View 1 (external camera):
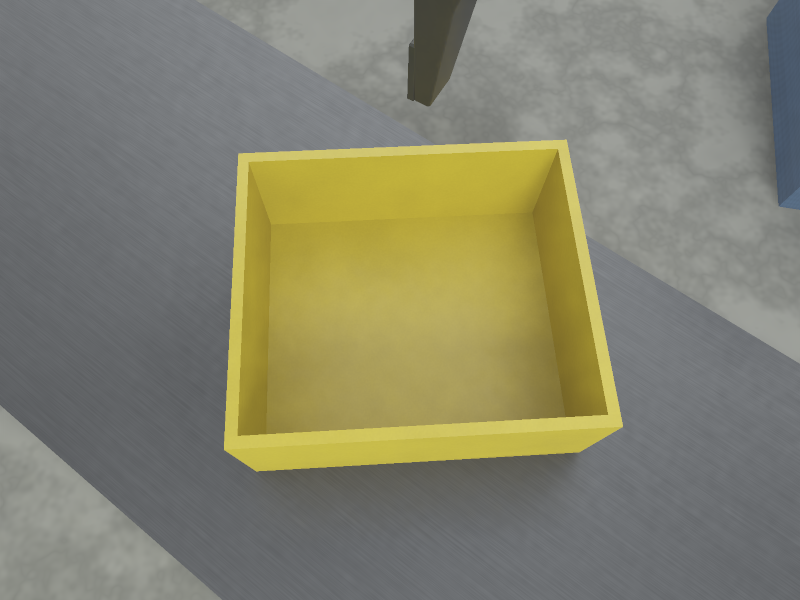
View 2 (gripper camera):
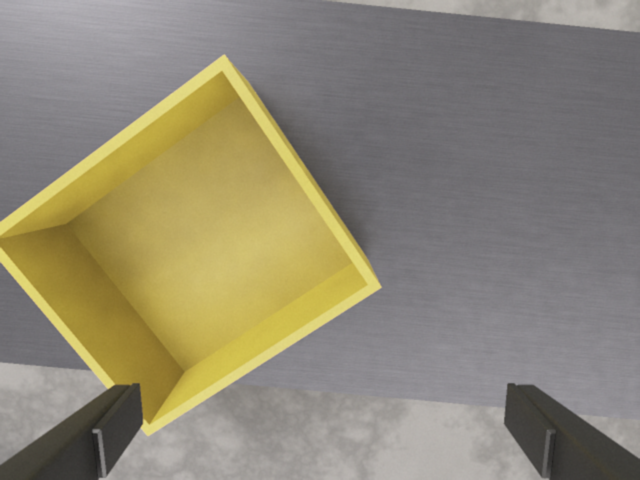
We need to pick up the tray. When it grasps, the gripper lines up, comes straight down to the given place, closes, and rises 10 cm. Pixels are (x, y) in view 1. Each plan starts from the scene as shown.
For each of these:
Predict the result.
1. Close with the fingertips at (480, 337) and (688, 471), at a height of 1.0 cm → It's held firmly, and lifts cleanly.
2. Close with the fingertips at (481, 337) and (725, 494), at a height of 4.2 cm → It's held firmly, and lifts cleanly.
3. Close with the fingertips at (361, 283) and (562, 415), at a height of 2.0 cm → A finger hits the tray on the way in.
